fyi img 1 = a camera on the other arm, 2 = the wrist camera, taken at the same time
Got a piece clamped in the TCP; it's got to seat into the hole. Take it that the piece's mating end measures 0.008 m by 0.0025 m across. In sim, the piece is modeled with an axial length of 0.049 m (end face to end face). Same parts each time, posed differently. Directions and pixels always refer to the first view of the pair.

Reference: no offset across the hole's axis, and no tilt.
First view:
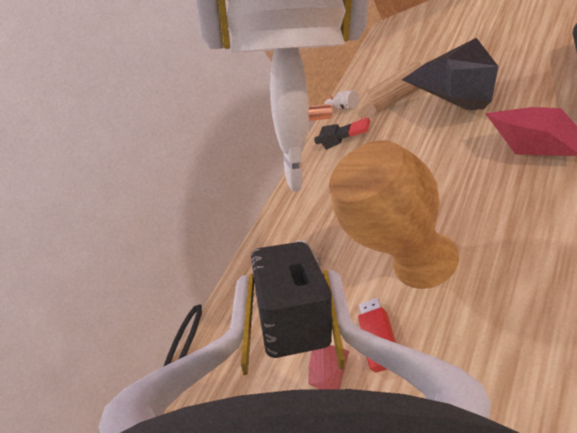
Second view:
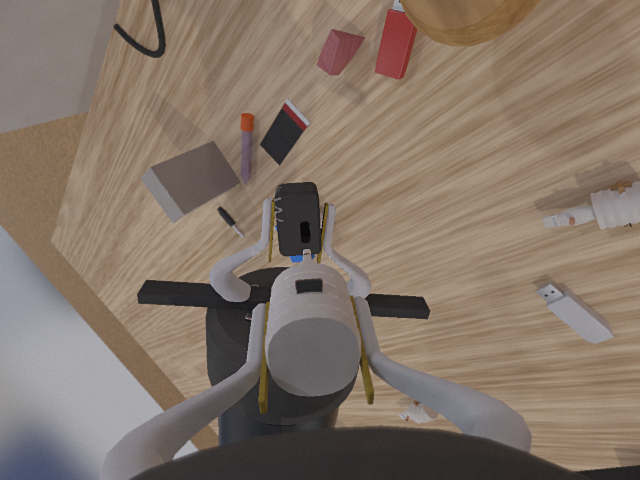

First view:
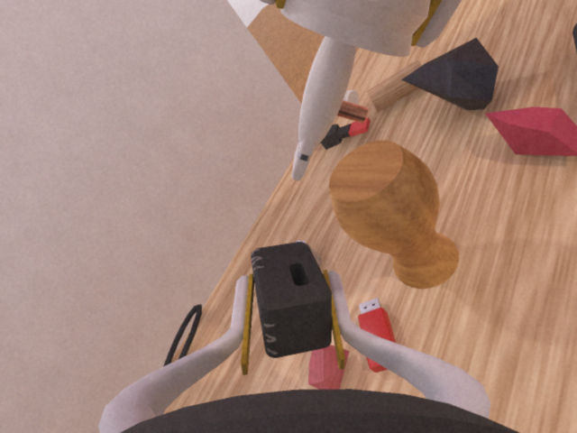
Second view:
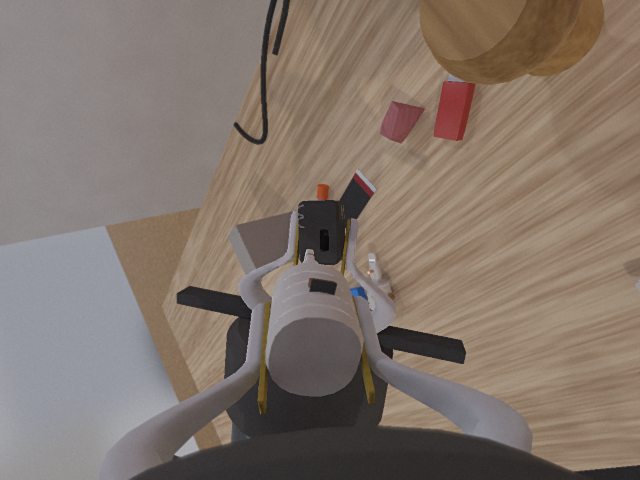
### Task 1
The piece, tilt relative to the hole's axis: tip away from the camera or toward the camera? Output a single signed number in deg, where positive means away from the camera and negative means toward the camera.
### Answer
14.5

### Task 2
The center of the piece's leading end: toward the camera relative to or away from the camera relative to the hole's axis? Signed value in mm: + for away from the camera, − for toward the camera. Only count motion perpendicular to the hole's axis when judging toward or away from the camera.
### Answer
-3.0

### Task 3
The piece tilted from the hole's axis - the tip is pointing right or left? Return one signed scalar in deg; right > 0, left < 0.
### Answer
-18.4
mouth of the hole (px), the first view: (298, 273)

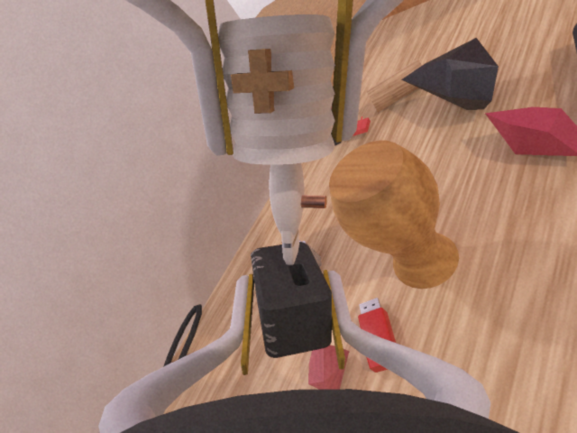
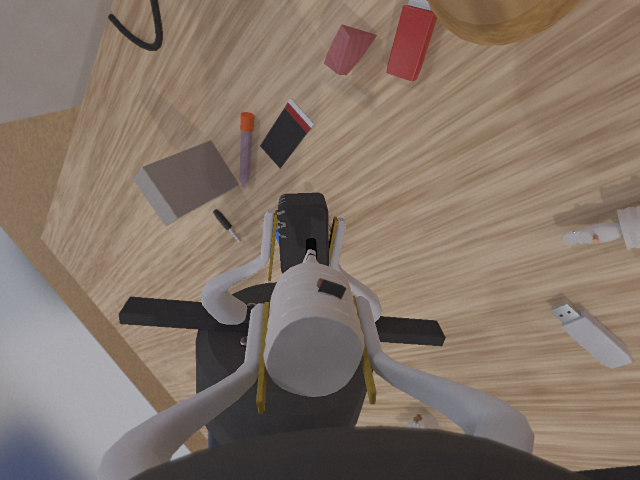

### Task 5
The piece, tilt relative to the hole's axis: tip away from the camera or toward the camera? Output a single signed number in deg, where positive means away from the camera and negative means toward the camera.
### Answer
0.0

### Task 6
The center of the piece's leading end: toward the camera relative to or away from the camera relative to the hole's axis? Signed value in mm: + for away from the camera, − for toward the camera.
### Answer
-0.4

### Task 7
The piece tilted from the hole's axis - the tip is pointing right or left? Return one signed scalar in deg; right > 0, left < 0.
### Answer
0.0
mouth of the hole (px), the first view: (298, 273)

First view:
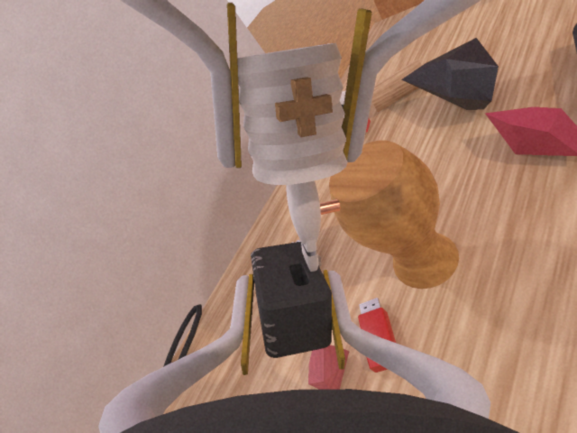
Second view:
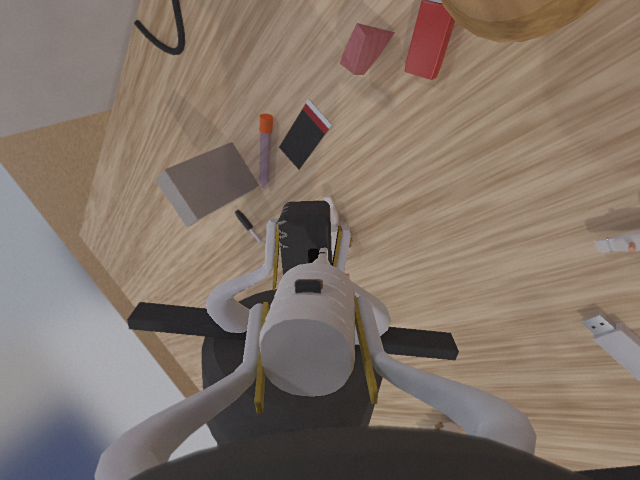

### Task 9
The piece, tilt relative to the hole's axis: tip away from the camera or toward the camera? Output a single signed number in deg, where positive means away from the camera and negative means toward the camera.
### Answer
1.2

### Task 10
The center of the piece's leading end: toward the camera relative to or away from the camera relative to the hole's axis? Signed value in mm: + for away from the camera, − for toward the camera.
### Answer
2.8

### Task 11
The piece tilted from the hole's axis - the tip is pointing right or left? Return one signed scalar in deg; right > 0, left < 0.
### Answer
4.3
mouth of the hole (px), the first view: (298, 273)
